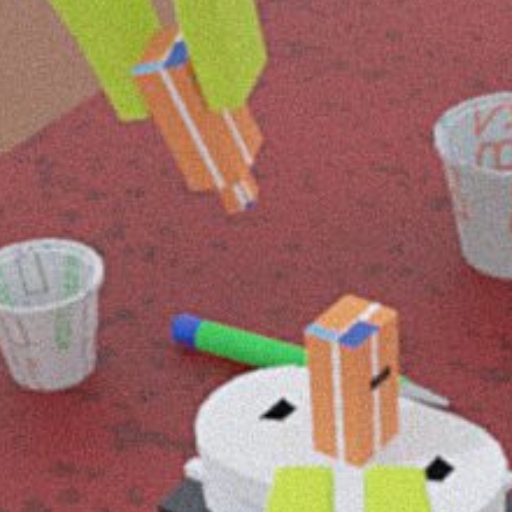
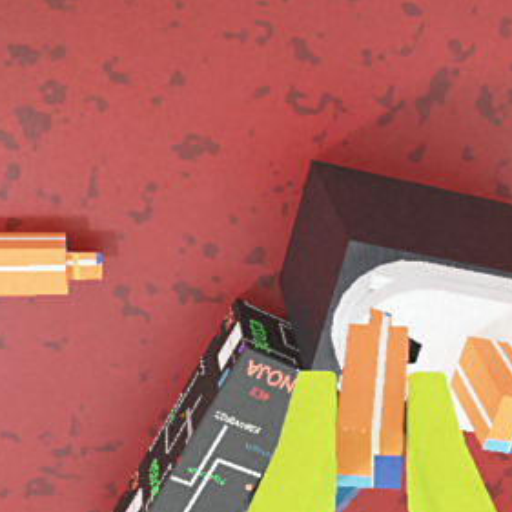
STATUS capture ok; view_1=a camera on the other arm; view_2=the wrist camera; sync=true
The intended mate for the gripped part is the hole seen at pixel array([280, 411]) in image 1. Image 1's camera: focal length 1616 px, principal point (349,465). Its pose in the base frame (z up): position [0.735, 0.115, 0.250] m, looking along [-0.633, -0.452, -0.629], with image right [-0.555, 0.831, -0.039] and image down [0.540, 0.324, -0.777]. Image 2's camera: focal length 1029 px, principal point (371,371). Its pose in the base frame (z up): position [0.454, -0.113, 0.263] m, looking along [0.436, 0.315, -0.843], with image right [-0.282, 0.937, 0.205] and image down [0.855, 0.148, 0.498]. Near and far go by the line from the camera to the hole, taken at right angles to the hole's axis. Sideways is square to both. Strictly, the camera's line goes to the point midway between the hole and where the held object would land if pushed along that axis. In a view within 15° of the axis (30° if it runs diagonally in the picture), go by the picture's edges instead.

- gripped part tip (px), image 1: (246,200)
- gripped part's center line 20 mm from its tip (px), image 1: (202,114)
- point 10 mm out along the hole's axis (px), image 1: (276,367)
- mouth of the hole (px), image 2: (409,352)
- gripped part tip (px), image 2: (380,321)
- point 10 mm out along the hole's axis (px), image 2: (420,375)
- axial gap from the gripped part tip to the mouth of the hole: 2.92 cm
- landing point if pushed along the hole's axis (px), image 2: (350,257)
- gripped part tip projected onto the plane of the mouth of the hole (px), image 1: (257,330)
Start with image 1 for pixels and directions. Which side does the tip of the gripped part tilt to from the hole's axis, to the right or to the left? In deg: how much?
18 deg right
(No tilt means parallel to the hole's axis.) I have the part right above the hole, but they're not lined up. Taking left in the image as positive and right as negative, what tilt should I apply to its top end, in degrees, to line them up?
-18°
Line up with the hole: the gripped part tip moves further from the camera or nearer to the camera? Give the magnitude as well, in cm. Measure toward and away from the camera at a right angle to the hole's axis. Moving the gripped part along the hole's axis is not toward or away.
2.72 cm nearer
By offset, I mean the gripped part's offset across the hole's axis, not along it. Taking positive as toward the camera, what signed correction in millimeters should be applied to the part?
+27.2 mm
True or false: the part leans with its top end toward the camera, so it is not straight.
True
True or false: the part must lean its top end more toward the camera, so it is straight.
False
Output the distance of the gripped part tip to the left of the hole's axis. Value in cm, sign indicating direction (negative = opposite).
0.29
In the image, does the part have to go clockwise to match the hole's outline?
Yes.
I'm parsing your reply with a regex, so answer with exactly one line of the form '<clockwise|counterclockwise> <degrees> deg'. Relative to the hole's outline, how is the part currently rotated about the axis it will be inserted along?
counterclockwise 17 deg
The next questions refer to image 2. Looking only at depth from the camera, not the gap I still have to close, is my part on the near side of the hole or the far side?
It's on the near side.
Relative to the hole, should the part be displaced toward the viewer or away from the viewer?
Away from the viewer
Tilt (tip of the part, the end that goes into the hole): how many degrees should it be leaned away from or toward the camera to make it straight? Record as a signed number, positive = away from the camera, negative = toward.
5°
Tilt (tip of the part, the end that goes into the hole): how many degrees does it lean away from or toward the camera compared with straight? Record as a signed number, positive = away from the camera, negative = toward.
-5°
